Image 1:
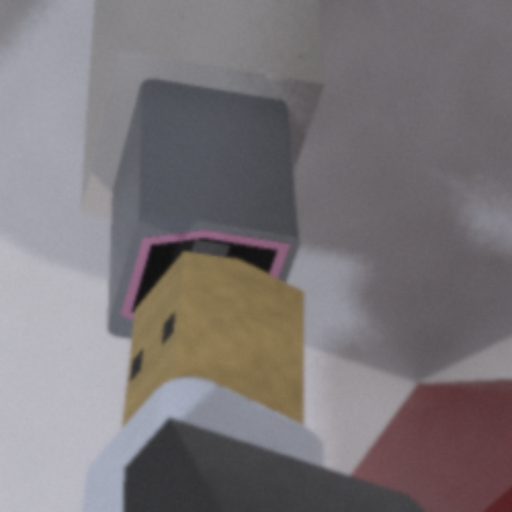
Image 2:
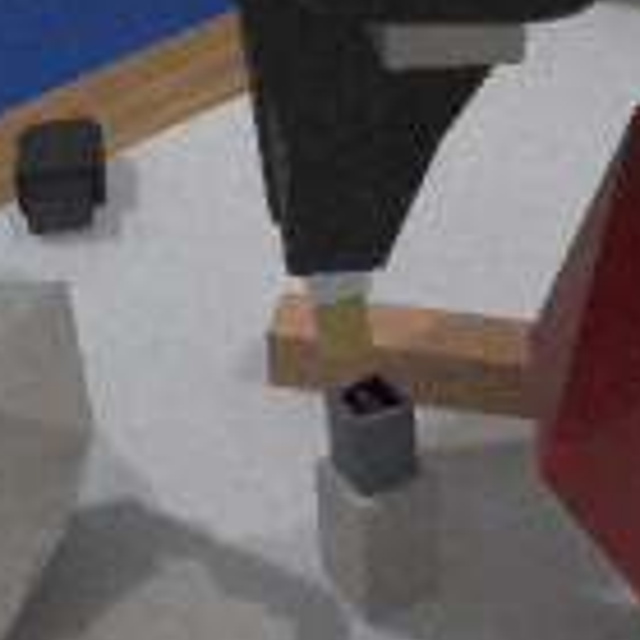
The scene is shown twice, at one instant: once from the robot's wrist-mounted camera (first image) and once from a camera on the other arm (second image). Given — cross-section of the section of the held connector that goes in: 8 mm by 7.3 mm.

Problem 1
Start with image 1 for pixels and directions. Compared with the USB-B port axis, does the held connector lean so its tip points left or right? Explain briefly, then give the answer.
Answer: Tip at (213, 304)
10 mm back along its center line: (205, 429)
If it were straight, that would be at (216, 429)
The difference has a component of 11.5 px left
At about 18.57 px/mm, that's 11.5 / 18.57 = 0.6 mm
Its tail end leans asin(0.6 / 10) = 3° that way, so its tip points right
So: right
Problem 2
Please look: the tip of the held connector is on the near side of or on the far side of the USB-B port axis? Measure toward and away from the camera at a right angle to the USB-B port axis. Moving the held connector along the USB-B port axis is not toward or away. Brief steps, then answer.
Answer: Image 1: tip at (213, 304), USB-B port at (200, 288)
Image 2: tip at (344, 343), USB-B port at (369, 397)
Let g be the gap along the axis, d the offset away from image 1's camera, and s the offset to the right in image 1
s ≈ 0.7 mm
In image 1 it looks 1.0 mm out along the axis: 0.67 g + 0.74 d = 1.0
In image 2 it looks 8.5 mm out along the axis: 0.79 g - 0.46 d + 0.41 s = 8.5
Solving: g = 7.3 mm, d = -5.3 mm
So: near side
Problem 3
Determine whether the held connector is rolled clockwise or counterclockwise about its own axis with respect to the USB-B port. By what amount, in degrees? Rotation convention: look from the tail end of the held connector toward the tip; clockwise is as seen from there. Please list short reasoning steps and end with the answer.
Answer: Across its tip, its midline runs from (159, 278) to (266, 330)
Matched to the USB-B port, that would run from (152, 292) to (274, 317)
So it's rolled about 18° clockwise
So: clockwise, 18 deg
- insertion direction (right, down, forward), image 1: [0.10, -0.67, 0.73]
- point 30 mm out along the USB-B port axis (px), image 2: (356, 230)
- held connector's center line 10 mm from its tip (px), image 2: (336, 290)
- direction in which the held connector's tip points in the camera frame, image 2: [0.06, 0.64, 0.77]
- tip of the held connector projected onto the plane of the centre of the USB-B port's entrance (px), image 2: (348, 381)
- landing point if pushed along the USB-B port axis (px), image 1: (210, 224)
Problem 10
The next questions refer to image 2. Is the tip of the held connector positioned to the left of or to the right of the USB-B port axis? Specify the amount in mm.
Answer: left, 3.0 mm
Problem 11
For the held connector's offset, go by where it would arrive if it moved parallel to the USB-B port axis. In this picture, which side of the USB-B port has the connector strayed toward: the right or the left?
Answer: It has strayed toward the left.
